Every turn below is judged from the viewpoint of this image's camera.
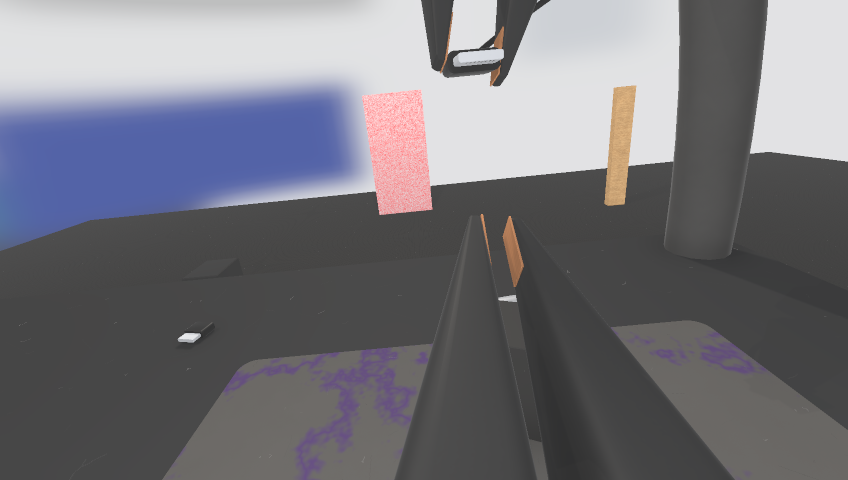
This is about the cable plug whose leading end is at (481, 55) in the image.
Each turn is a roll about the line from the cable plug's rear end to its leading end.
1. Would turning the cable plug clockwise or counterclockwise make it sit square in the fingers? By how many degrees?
18° clockwise
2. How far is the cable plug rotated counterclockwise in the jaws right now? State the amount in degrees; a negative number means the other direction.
18
